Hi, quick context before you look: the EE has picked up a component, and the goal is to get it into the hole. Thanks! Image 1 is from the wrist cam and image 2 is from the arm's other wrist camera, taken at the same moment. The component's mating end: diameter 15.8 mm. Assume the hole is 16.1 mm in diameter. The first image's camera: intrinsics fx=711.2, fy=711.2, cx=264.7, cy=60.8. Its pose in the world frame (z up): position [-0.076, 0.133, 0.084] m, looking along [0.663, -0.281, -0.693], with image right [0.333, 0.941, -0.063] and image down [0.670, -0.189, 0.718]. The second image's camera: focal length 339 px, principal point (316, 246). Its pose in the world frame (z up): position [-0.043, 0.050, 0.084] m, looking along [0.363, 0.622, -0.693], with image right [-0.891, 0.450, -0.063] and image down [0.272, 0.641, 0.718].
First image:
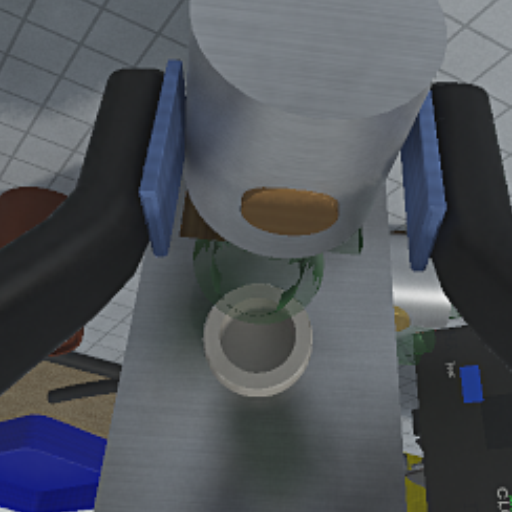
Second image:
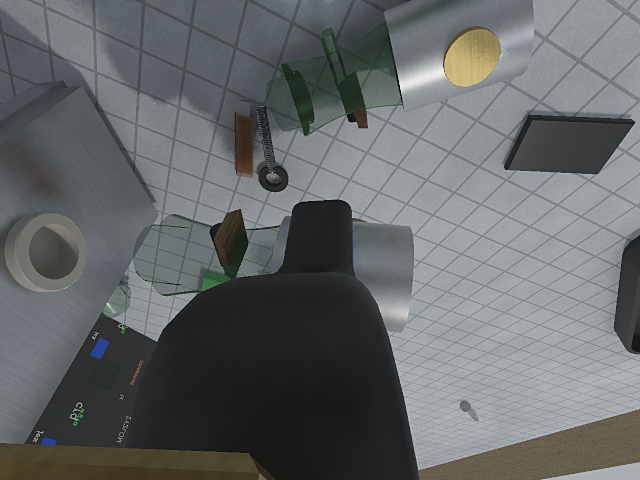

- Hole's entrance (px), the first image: (257, 333)
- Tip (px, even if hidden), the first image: (255, 272)
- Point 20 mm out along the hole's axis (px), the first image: (256, 289)
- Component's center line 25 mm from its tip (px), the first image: (271, 207)
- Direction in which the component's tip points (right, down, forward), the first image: [-0.11, 0.62, 0.77]
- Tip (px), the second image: (150, 252)
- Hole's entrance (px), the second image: (55, 251)
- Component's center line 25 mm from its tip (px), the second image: (238, 261)
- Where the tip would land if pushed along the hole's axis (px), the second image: (51, 257)
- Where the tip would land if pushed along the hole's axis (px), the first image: (257, 344)
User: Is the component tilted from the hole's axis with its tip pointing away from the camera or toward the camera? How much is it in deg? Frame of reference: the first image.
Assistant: 5° away
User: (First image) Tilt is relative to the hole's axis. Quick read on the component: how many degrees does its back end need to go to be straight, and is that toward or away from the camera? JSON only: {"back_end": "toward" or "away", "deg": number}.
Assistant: {"back_end": "away", "deg": 5}
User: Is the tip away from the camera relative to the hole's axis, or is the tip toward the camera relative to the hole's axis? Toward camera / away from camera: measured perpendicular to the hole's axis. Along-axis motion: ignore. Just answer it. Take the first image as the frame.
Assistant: Toward
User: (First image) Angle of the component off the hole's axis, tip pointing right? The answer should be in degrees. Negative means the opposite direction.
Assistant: -6
